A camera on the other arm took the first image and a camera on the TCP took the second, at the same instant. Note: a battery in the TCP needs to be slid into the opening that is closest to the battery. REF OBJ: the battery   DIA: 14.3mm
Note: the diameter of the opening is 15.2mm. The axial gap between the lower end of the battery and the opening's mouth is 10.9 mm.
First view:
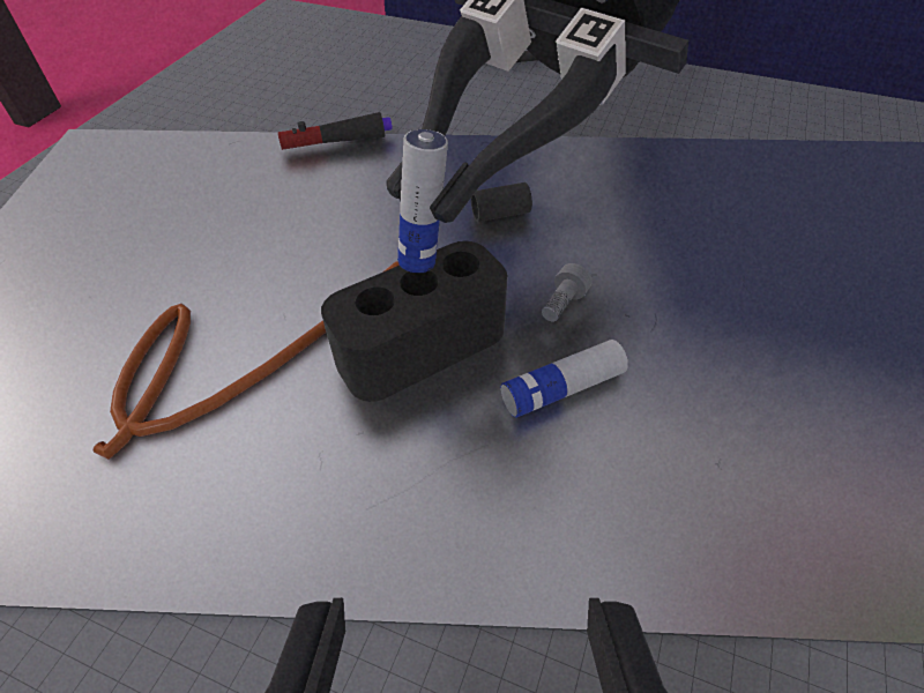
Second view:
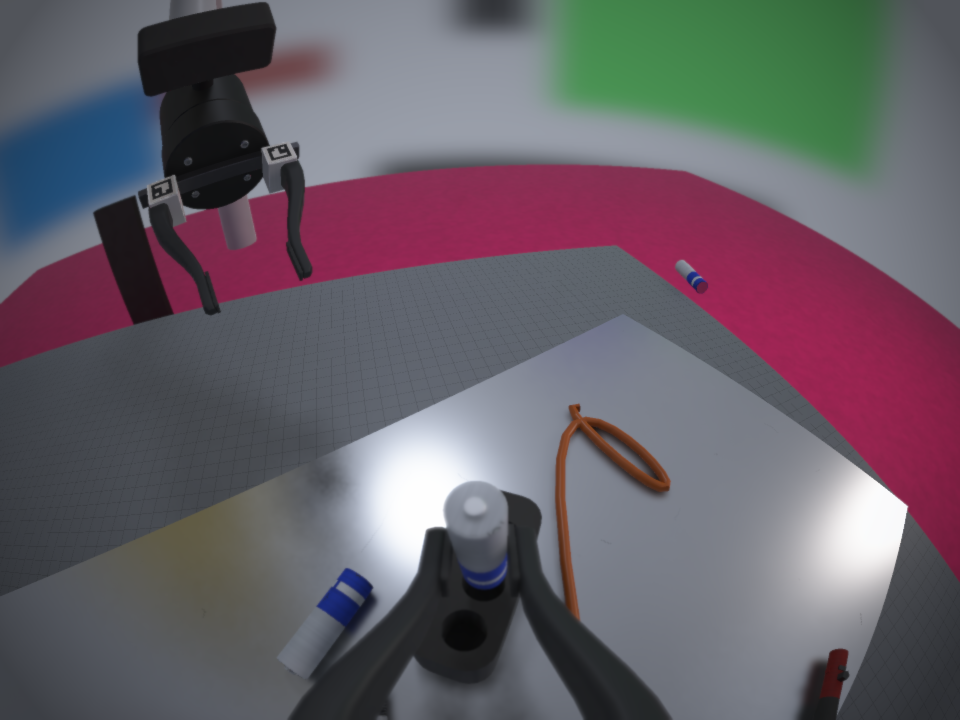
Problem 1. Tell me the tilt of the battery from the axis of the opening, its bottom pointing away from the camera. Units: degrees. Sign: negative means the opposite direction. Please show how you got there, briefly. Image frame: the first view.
If it were straight, the battery would be seen about 48° from end-on
It's seen about 52° from end-on
Its top leans 52 - 48 = 4° farther from the camera, so its bottom points closer to the camera
So: -4
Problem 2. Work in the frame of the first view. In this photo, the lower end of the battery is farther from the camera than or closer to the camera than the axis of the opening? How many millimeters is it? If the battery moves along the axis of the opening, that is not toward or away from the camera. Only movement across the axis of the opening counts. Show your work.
The first view: bottom at (416, 261), opening at (419, 282)
The second view: bottom at (484, 568), opening at (483, 581)
Let g be the gap along the axis, d the offset away from the first view's camera, and s the offset to the right in the first view
s ≈ -0.3 mm
In the first view it looks 7.8 mm out along the axis: 0.72 g + 0.7 d = 7.8
In the second view it looks 4.3 mm out along the axis: 0.37 g - 0.64 d - 0.67 s = 4.3
Solving: g = 10.9 mm, d = -0.1 mm
So: closer, 0.1 mm
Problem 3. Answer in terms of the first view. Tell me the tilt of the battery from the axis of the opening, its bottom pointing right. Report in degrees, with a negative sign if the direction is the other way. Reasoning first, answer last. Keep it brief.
Bottom at (416, 261)
50 mm back along its center line: (426, 139)
If it were straight, that would be at (405, 144)
The difference has a component of 21.3 px right
At about 3.14 px/mm, that's 21.3 / 3.14 = 6.8 mm
Its top leans asin(6.8 / 50) = 8° that way, so its bottom points left
So: -8
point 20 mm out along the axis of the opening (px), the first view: (415, 242)
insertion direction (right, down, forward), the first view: [0.01, 0.65, 0.76]
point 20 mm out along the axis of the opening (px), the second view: (484, 558)
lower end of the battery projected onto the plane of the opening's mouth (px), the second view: (484, 581)
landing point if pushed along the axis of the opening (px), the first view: (418, 282)
